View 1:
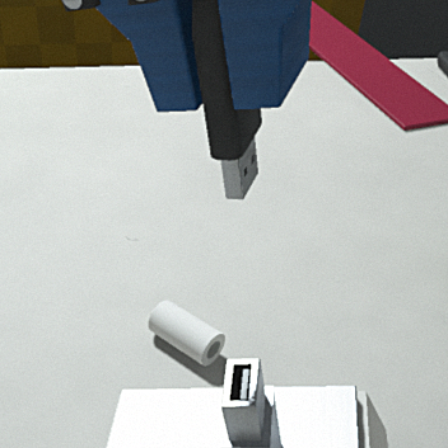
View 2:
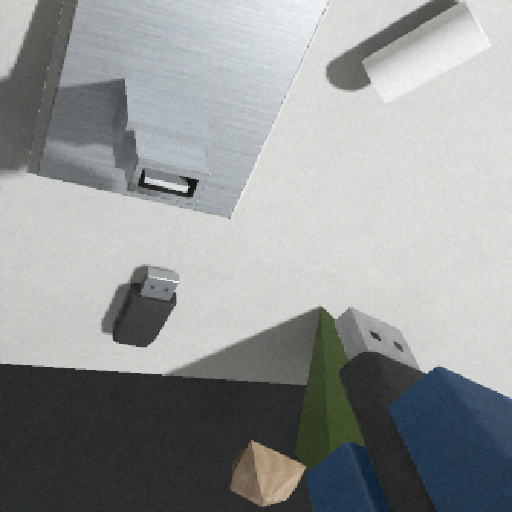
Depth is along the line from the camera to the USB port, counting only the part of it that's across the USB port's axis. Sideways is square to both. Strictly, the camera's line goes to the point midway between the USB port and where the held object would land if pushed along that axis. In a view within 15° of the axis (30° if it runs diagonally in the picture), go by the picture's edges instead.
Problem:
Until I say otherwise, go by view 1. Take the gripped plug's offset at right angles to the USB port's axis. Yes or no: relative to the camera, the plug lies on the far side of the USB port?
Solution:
Yes
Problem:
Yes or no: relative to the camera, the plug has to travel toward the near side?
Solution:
Yes
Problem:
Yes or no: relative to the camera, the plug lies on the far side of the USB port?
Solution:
Yes
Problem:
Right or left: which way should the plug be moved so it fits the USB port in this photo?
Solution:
left
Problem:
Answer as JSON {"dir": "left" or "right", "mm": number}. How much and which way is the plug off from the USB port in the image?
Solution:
{"dir": "right", "mm": 8.2}
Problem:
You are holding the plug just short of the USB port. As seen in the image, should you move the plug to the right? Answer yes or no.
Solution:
No
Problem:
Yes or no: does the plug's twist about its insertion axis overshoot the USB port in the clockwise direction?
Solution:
Yes
